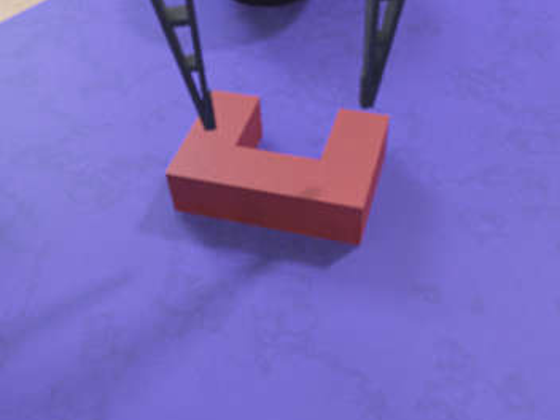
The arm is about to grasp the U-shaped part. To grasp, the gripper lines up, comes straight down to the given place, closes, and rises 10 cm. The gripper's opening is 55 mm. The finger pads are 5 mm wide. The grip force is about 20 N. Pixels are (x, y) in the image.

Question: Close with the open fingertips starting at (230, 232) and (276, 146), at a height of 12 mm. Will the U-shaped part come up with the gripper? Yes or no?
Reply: Yes
